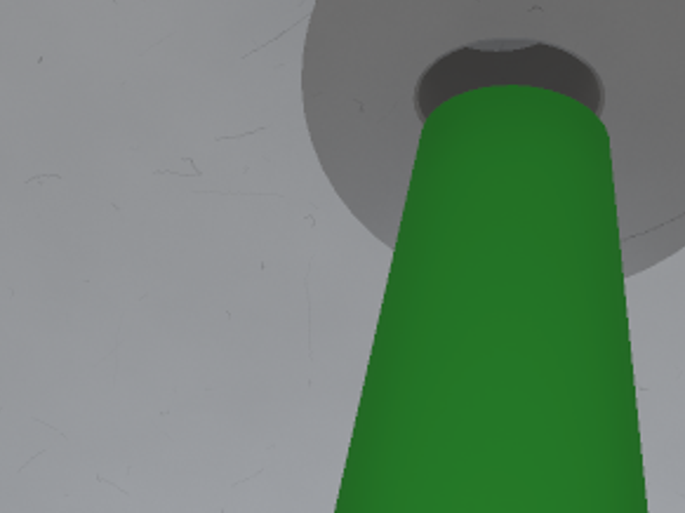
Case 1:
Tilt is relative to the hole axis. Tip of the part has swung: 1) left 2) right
2
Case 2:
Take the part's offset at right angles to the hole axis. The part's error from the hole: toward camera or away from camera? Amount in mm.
Away from camera, 2.4 mm.
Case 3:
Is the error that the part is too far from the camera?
Yes
